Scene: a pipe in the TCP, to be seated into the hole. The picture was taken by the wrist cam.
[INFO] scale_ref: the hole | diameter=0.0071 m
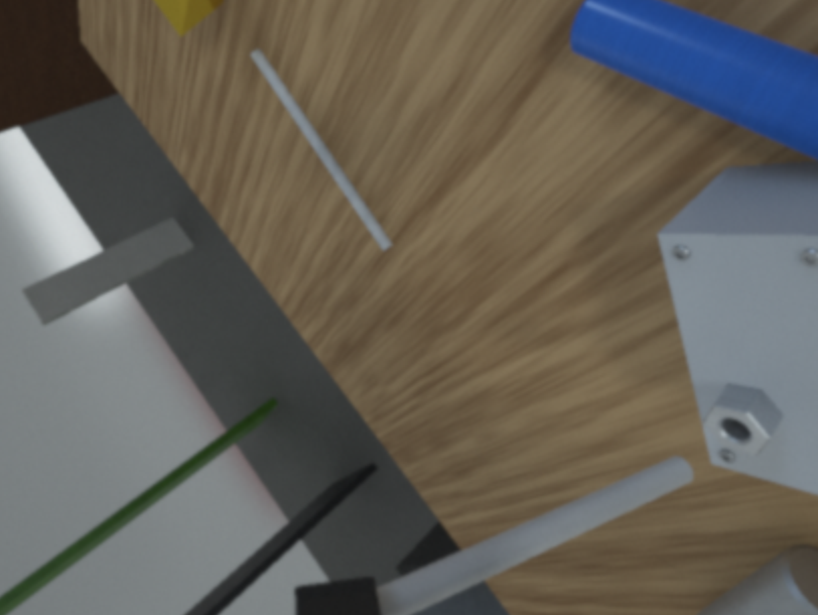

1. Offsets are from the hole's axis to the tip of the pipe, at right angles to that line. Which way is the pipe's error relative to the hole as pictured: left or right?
Left
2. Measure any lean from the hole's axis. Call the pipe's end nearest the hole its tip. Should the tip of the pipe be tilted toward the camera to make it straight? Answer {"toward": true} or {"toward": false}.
{"toward": true}
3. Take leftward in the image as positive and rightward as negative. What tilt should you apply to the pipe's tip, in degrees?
19°
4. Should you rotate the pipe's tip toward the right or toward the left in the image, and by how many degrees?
Toward the left, 19°
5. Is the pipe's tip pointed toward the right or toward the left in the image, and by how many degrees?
Toward the right, 19°
